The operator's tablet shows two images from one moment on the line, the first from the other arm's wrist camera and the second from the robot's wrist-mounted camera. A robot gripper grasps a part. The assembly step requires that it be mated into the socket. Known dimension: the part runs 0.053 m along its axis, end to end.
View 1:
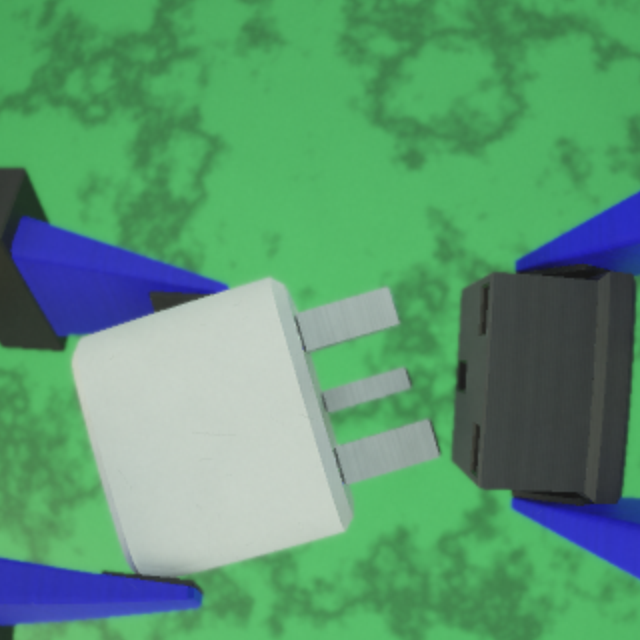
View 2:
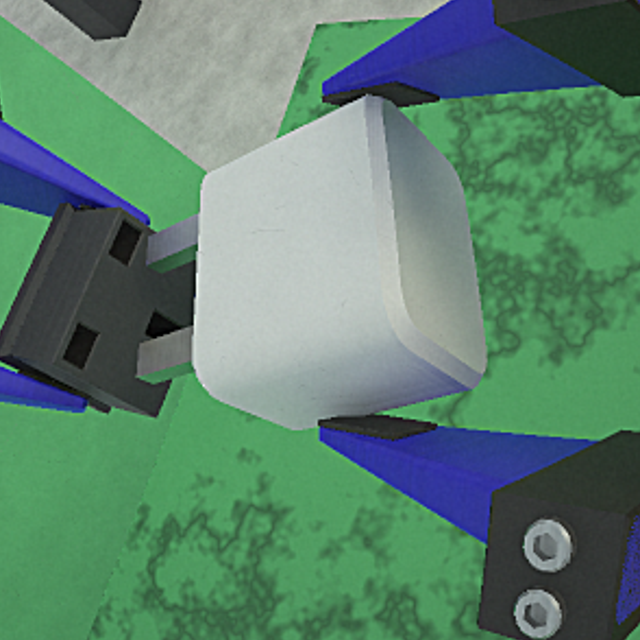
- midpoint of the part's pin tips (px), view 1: (411, 375)
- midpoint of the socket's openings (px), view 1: (468, 377)
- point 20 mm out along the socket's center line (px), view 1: (351, 370)
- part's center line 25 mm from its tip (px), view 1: (273, 416)
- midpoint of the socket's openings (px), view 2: (140, 315)
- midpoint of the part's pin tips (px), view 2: (184, 325)
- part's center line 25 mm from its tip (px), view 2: (290, 288)
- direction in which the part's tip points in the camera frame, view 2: [-0.71, 0.30, 0.63]
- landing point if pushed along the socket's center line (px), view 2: (154, 322)
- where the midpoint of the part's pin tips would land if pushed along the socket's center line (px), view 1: (464, 378)
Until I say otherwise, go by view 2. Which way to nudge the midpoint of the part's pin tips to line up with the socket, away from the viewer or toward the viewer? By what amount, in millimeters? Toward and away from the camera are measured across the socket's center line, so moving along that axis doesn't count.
3.7 mm toward
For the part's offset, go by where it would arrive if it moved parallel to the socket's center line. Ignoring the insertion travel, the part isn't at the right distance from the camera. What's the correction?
Bring it closer to the camera.
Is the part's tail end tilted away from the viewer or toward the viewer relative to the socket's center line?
away
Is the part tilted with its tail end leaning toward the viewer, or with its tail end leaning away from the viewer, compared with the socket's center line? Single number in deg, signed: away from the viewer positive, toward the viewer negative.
7
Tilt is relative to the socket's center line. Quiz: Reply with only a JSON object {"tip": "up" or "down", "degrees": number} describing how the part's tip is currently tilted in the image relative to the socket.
{"tip": "down", "degrees": 18}
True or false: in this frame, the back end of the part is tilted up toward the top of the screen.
True
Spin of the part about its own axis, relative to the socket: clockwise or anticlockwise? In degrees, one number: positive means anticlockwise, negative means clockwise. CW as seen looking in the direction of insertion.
6
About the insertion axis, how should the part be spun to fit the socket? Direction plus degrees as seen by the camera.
CW 6°
